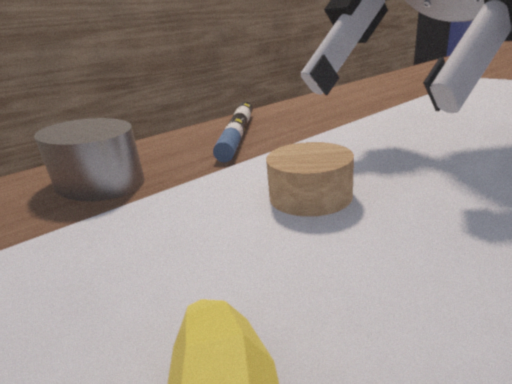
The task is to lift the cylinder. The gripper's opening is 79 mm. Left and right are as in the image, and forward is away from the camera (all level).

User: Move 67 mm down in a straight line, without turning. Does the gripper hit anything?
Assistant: Yes.
